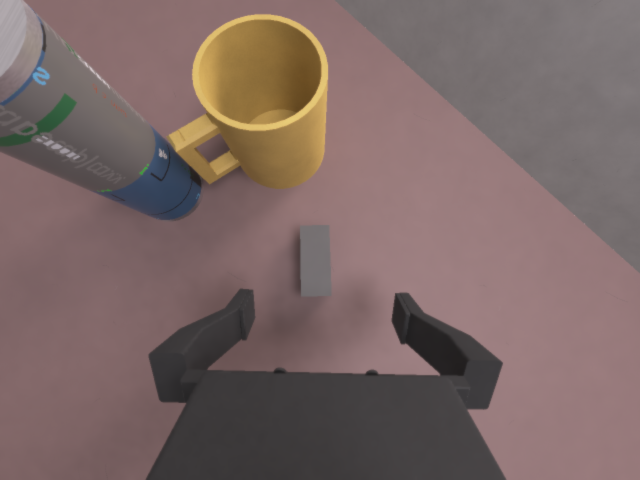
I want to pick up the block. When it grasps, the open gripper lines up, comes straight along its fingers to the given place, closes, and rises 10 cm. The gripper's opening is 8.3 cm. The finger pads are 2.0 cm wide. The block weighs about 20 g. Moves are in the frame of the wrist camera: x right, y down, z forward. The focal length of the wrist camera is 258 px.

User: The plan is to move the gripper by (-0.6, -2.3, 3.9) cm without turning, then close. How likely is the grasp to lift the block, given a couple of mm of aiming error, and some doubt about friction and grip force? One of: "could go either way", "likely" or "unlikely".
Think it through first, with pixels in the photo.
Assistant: Open fingertips: (259, 260) and (370, 263)
Their height above the table: 1.2 cm
Way in: clear.
The fingers overlap it by 1.5 cm from their tips.
Width at the pads: 2.2 cm
Once gripped, the pads press on it head-on.
Weight: about 20 g
Center of mass: (315, 261)
The pads can hold that.
Answer: likely
